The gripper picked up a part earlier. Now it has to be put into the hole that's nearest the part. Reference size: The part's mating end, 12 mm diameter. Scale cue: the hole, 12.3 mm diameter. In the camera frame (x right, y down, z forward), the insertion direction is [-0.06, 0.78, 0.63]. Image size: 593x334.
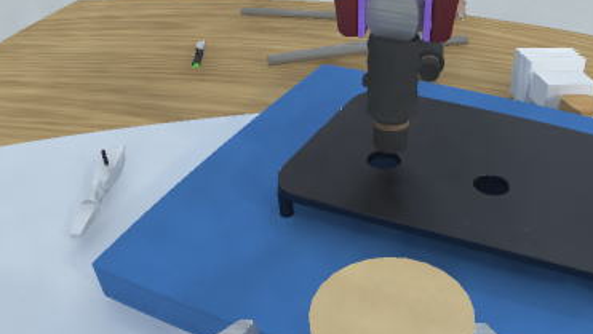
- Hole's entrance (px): (383, 159)
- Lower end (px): (390, 144)
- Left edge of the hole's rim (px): (366, 158)
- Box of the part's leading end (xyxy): [373, 136, 407, 153]
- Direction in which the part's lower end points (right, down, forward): [-0.06, 0.78, 0.63]
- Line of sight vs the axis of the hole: 58 deg
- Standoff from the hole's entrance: 6.9 mm
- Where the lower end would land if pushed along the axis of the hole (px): (389, 161)
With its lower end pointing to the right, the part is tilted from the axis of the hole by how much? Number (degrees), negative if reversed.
0
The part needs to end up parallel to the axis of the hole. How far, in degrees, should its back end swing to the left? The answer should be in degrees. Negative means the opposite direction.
0
